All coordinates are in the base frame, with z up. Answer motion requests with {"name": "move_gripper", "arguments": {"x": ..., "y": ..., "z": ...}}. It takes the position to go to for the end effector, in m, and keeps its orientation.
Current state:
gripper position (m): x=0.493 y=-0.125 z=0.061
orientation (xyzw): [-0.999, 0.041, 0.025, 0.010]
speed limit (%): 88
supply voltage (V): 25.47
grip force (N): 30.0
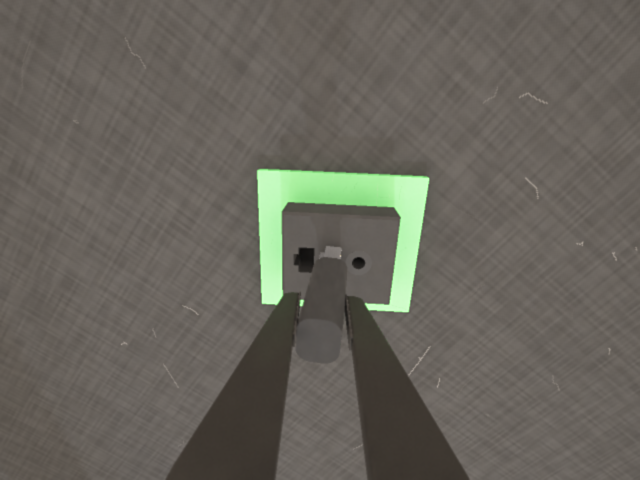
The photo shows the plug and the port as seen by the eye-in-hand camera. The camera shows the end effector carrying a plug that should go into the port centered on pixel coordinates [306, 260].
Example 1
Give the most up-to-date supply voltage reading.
25.47 V

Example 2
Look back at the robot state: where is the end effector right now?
x=0.493 y=-0.125 z=0.061
